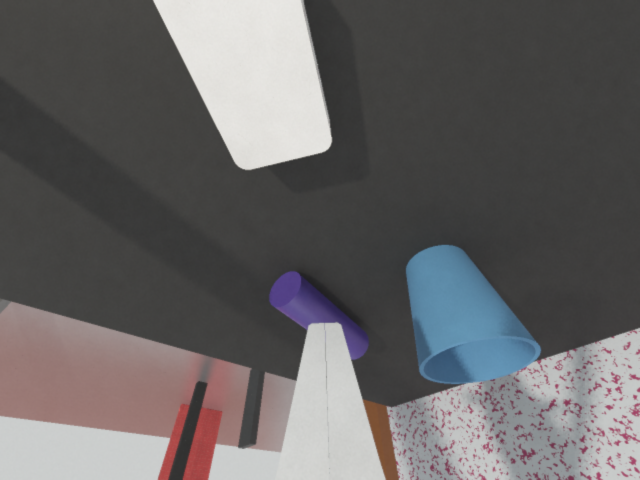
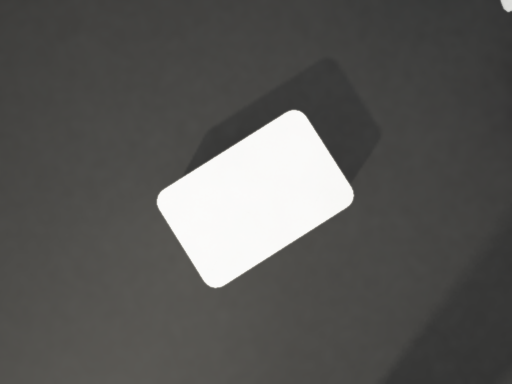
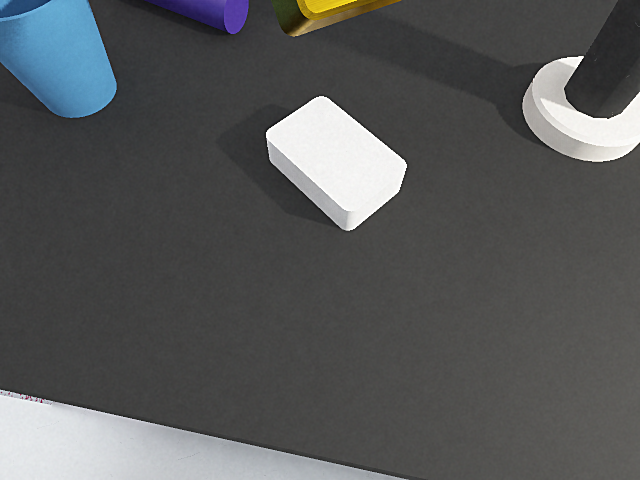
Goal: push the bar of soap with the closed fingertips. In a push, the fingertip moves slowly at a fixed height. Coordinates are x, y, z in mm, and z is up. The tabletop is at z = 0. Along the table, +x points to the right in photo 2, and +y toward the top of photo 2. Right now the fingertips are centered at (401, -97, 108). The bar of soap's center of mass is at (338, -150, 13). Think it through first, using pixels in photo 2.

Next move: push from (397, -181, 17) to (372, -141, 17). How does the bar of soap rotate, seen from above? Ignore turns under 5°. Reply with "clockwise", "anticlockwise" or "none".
Center of mass: (255, 198)
Path: (368, 257) to (319, 180)
Looking along the push, its line passes 34 mm right of the center of mass.
Pushing on the right turns it counterclockwise.
Answer: anticlockwise
